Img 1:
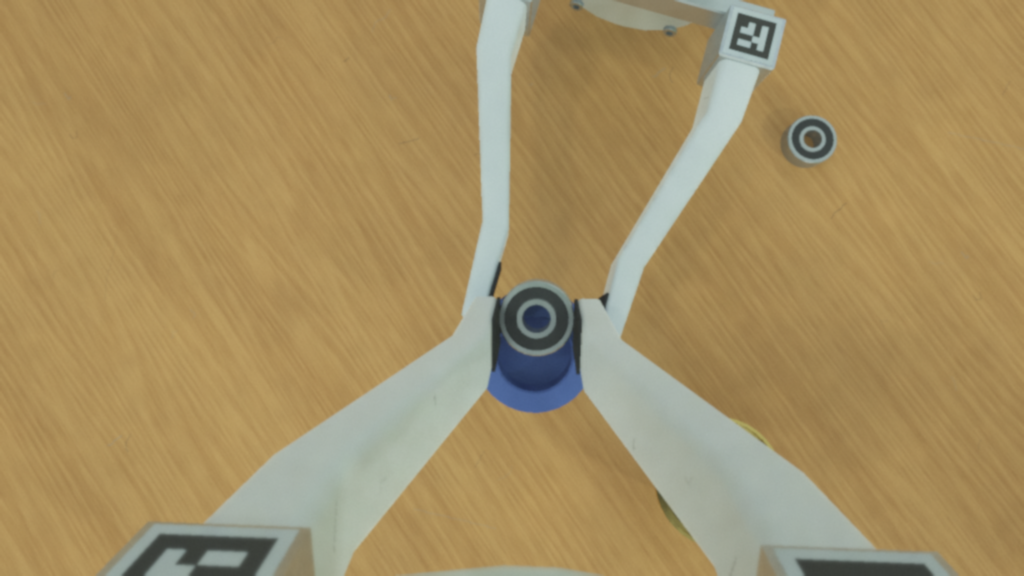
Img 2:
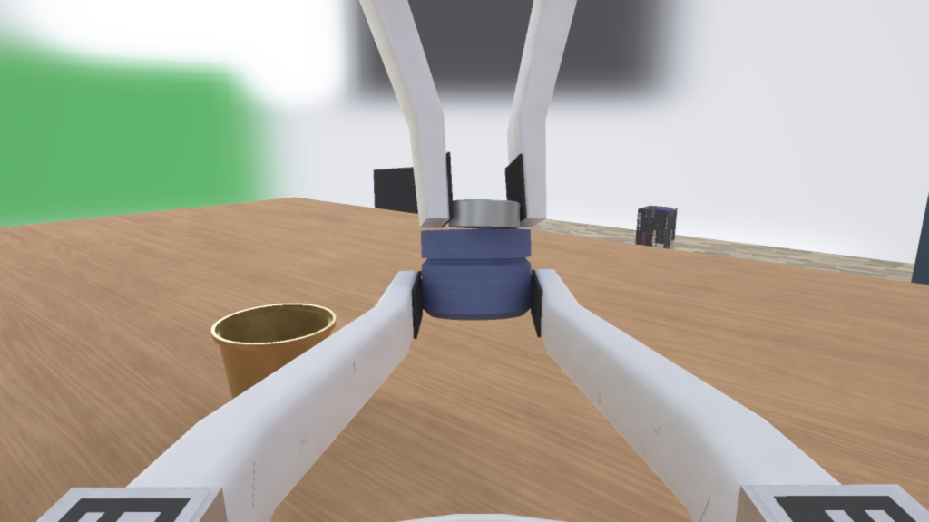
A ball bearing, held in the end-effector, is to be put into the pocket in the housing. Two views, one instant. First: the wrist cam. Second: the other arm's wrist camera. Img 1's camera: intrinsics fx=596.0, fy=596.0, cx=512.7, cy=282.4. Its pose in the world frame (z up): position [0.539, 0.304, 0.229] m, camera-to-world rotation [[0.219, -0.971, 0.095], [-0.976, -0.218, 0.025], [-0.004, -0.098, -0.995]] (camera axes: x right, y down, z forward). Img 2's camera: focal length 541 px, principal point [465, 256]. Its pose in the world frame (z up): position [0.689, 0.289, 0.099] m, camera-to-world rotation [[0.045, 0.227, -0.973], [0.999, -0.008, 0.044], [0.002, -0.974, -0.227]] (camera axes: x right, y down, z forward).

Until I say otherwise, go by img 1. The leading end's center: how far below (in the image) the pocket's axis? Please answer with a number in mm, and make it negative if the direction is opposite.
-11
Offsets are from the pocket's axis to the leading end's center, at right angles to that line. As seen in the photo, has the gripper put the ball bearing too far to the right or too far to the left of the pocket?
It has put it too far to the right.
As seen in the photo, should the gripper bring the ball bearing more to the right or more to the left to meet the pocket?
It should bring it more to the left.
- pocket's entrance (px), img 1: [534, 354]
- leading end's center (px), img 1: [537, 314]
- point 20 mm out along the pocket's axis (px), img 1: [533, 374]
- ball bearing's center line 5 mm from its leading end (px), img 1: [536, 317]
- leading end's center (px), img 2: [484, 227]
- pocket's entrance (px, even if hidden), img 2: [475, 230]
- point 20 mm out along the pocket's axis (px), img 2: [474, 160]
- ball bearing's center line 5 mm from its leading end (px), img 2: [484, 208]
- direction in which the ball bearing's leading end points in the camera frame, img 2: [-0.02, 1.00, 0.02]
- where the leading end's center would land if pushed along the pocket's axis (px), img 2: [484, 229]
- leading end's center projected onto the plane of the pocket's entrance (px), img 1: [537, 314]
